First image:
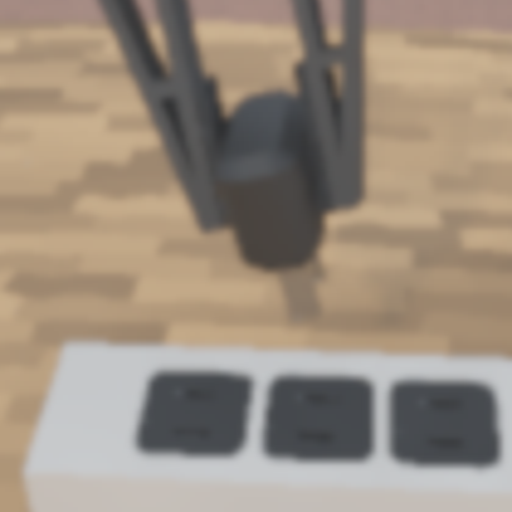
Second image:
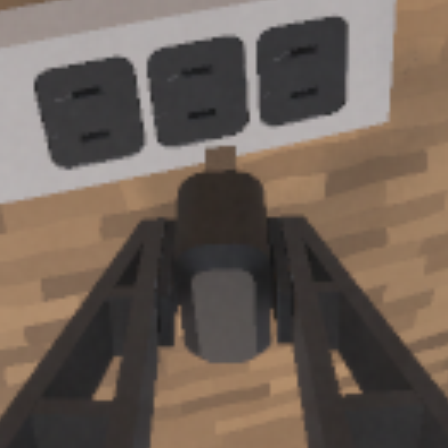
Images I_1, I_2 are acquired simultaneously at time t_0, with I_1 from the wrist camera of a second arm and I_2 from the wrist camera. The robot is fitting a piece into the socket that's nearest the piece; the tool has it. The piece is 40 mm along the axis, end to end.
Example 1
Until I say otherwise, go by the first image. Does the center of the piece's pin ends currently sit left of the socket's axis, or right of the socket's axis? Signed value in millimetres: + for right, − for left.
-2.3
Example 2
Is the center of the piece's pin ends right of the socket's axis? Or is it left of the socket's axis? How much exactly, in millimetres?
Left, 2.3 mm
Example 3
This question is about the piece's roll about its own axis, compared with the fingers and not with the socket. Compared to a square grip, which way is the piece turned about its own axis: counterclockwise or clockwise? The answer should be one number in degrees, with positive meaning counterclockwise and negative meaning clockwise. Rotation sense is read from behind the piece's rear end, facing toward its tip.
2
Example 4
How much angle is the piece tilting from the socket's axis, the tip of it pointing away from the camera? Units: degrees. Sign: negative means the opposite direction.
-1
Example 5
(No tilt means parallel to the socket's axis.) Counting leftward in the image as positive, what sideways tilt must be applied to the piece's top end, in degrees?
-14°
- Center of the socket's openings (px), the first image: (319, 416)
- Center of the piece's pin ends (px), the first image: (309, 299)
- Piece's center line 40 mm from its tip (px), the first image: (257, 122)
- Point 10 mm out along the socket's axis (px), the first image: (320, 379)
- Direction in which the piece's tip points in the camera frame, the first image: [0.27, 0.76, 0.60]
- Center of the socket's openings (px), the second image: (199, 93)
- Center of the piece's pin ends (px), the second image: (222, 171)
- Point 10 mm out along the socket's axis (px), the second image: (209, 116)
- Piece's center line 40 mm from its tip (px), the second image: (225, 319)
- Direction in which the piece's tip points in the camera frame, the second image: [-0.03, -0.54, 0.84]
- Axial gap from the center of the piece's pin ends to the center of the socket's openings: 29.9 mm
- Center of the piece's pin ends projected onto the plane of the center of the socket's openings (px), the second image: (190, 95)
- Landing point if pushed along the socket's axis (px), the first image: (309, 415)
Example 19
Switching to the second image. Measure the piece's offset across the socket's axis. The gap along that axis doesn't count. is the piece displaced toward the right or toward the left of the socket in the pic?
toward the left
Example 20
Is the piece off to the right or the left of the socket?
It's off to the left.
